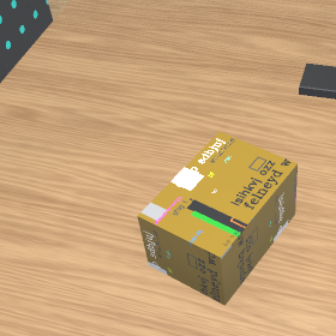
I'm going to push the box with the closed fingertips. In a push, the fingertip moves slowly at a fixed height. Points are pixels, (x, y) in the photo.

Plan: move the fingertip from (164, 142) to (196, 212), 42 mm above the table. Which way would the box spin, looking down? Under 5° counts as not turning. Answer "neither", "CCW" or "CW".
CCW
